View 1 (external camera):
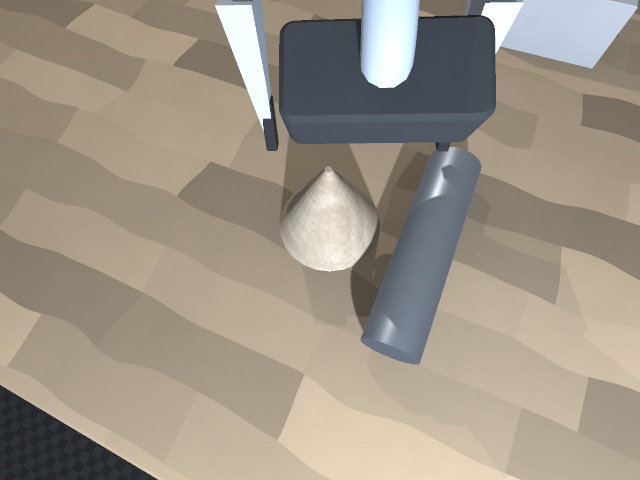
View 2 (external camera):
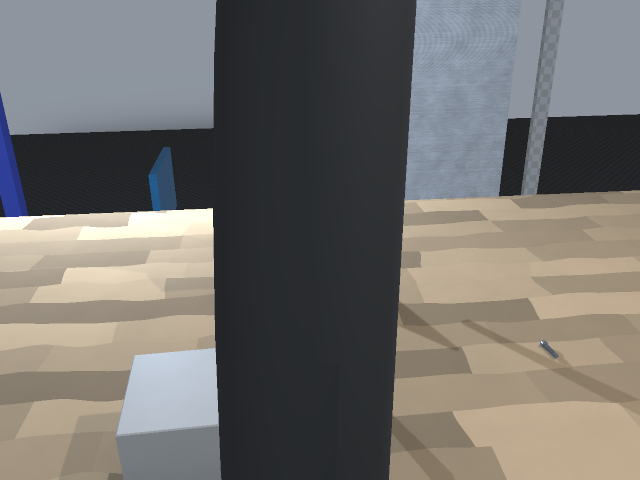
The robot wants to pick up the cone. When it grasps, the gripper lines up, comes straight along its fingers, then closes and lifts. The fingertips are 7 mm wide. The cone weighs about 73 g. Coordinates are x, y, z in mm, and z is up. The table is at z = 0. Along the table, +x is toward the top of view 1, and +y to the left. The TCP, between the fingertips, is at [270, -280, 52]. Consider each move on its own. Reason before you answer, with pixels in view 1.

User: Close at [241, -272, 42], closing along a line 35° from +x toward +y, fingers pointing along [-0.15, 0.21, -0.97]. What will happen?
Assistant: Open fingertips: [301, 140] and [396, 251]
Their height above the table: 42 mm
Way in: clear.
The fingers overlap it by 12 mm from their tips.
They meet a corner or a slope.
That's too steep for friction to hold.
Answer: It slips out of the fingers as they lift.

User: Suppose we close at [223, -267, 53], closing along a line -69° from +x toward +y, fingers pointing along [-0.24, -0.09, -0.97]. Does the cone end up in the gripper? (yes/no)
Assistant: Open fingertips: [258, 235] and [414, 179]
Their height above the table: 53 mm
Way in: clear.
The fingers overlap it by 4 mm from their tips.
They only catch its edge, so the first finger pushes it aside.
Answer: no
